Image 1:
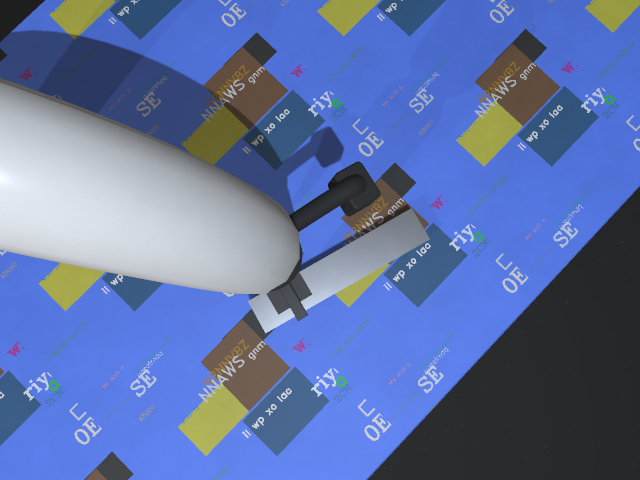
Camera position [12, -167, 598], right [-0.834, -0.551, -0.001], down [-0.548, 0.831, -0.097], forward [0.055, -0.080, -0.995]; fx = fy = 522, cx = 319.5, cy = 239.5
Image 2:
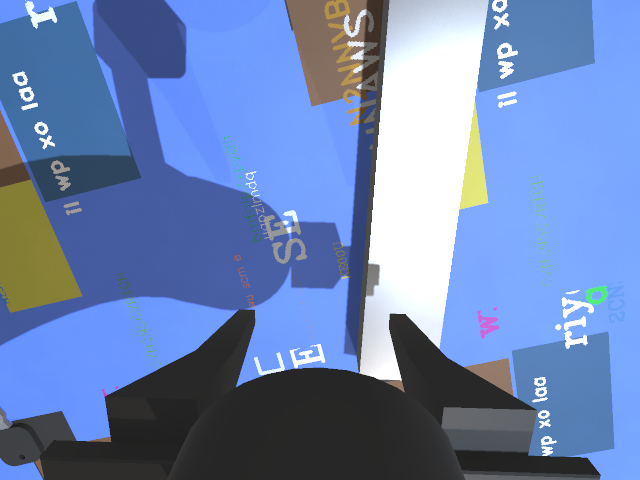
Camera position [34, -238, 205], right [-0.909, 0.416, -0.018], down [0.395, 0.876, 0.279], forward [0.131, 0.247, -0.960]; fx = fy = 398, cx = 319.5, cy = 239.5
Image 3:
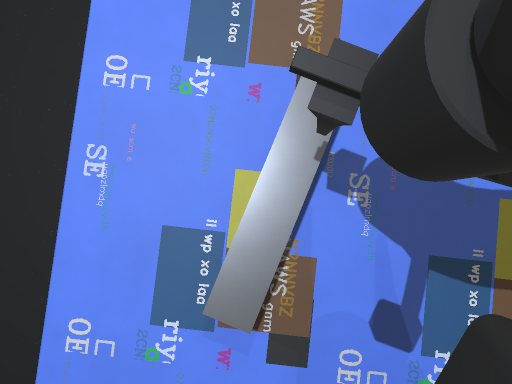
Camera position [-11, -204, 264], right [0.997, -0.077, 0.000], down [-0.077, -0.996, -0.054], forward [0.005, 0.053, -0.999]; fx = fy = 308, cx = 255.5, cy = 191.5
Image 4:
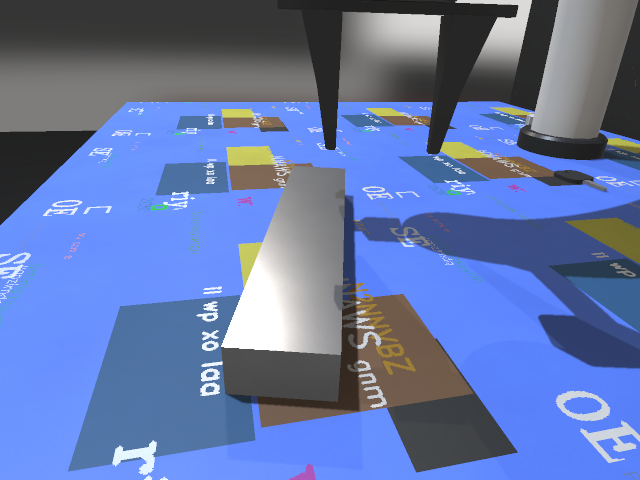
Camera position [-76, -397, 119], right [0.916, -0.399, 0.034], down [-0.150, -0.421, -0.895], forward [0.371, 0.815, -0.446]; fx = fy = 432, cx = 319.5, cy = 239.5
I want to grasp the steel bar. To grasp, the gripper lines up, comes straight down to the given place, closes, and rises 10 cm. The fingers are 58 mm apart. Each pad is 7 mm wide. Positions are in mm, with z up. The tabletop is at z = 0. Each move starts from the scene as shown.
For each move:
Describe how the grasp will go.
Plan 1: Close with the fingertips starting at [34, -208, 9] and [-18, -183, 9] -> It's held firmly, and lifts cleanly.
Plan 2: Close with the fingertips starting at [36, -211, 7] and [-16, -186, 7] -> It's held firmly, and lifts cleanly.
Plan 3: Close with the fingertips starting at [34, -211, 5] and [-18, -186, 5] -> It's held firmly, and lifts cleanly.
